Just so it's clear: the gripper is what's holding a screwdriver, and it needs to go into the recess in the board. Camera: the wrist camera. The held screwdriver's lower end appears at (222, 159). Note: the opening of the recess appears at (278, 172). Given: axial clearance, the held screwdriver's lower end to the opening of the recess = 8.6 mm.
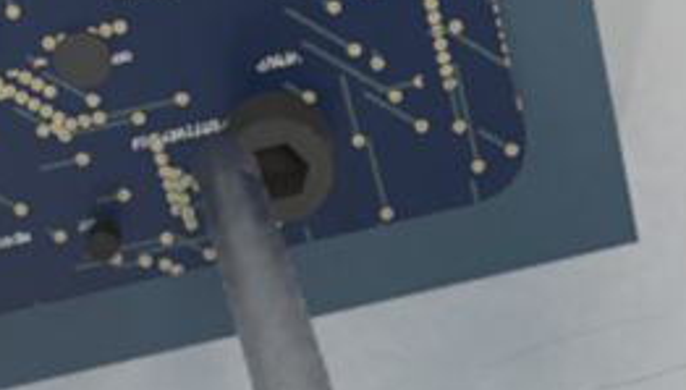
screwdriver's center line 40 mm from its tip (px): (277, 338)
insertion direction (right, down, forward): [-0.14, -0.48, 0.86]
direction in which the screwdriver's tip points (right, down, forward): [-0.28, -0.58, 0.77]
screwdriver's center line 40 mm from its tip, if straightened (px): (218, 301)
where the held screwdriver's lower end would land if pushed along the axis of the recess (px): (223, 133)
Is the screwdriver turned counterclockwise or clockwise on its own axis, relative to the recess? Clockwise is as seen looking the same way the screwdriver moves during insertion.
clockwise
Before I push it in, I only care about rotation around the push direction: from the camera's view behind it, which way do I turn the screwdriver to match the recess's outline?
Counterclockwise
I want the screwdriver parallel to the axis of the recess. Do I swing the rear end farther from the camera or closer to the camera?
closer
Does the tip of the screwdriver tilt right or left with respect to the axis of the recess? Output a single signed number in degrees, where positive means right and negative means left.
-9
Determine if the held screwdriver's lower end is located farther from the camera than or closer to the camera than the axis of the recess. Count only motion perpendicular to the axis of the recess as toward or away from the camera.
closer
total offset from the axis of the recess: 8 mm
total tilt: 11 degrees
